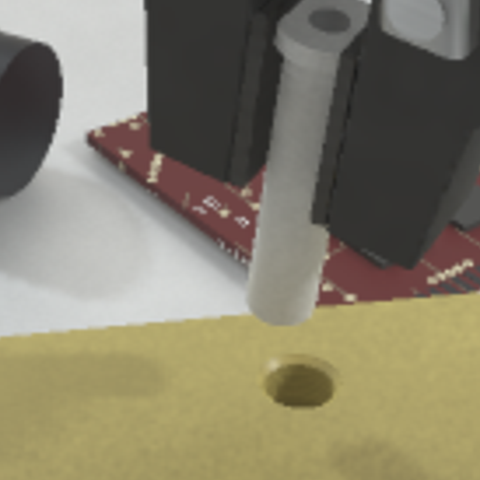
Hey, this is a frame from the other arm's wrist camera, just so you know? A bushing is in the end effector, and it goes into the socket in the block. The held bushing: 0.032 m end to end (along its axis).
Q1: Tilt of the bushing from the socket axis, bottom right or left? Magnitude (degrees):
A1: 4 degrees left
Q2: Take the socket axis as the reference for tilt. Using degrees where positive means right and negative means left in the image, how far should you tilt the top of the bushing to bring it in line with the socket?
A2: -4°
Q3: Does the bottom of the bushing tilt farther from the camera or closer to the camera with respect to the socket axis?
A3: farther
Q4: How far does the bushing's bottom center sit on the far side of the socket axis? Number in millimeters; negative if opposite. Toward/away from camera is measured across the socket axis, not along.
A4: -0.7
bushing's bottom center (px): [280, 301]
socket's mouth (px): [299, 380]
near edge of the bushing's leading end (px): [277, 326]
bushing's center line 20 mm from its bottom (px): [310, 133]
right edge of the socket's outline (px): [334, 383]
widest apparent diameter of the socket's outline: 70 px
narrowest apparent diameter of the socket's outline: 44 px
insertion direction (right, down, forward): [-0.03, 0.86, 0.51]
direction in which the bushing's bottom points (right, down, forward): [-0.09, 0.77, 0.63]
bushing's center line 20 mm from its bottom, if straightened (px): [294, 111]
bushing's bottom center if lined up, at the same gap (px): [306, 298]
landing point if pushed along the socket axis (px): [274, 383]
